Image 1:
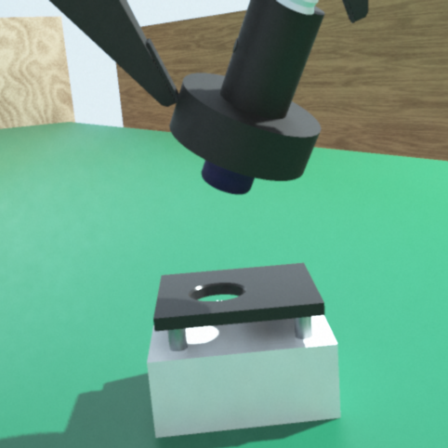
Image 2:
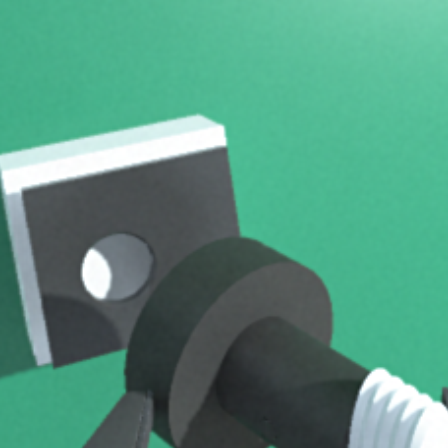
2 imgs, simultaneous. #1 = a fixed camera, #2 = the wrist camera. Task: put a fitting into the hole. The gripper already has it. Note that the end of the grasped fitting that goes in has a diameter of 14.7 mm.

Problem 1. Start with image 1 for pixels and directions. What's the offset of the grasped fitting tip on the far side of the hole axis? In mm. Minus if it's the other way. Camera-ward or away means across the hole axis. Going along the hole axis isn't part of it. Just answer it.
-0.6
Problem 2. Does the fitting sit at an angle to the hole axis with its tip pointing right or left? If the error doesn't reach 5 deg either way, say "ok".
left
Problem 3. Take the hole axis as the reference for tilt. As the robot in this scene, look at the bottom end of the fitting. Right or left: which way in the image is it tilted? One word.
left
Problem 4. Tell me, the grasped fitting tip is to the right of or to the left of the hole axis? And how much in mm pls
right, 4.9 mm
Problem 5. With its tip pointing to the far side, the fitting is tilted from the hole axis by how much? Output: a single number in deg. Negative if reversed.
15
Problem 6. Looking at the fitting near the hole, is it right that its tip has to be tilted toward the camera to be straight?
Yes
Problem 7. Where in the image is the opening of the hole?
(217, 291)
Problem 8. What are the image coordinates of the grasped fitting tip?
(225, 182)
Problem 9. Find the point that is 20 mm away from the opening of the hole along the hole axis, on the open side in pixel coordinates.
(211, 225)
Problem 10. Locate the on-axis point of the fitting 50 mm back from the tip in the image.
(287, 8)
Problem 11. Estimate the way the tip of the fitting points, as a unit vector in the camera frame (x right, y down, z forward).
[-0.34, 0.83, 0.43]
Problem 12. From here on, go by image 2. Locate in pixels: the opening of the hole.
(119, 269)
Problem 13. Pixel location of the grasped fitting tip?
(174, 310)
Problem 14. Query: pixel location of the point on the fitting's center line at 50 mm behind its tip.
(364, 438)
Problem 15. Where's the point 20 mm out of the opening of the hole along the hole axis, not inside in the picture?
(137, 296)
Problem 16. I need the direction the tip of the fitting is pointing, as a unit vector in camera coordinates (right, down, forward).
[-0.69, -0.23, 0.68]
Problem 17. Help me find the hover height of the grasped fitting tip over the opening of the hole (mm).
32.2 mm
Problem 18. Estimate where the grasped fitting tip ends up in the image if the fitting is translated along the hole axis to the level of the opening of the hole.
(141, 267)
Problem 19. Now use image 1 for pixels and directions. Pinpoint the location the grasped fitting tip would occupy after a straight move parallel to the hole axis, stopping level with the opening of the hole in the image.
(234, 290)
